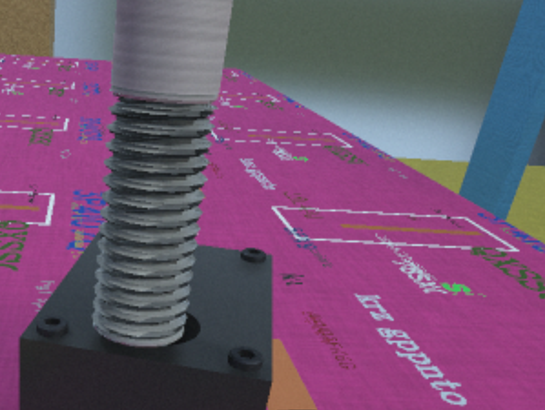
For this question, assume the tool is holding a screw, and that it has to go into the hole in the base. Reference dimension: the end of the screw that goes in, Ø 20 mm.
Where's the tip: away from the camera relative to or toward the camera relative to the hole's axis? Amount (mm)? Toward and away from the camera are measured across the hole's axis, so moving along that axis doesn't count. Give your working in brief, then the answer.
Tip at [137, 327], hole at [153, 322]
Gap along the axis ≈ 2.4 mm
Pushed straight in, it lands at [136, 337]
Its miss has a component of 16.6 px toward the camera
Scale that way ≈ 2.1 px/mm
Offset = 16.6 / 2.1 = 7.9 mm
Final answer: toward, 7.9 mm
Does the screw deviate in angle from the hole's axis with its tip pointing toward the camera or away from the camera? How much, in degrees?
toward, 2 degrees
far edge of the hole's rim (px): [155, 303]
